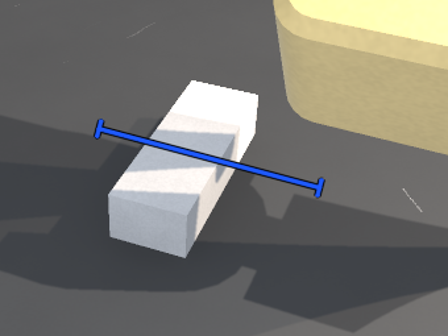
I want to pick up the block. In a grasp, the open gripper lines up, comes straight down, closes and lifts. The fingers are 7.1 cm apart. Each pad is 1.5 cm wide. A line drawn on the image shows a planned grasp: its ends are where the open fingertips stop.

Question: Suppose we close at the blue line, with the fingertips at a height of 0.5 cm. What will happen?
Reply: It's held firmly, and lifts cleanly.
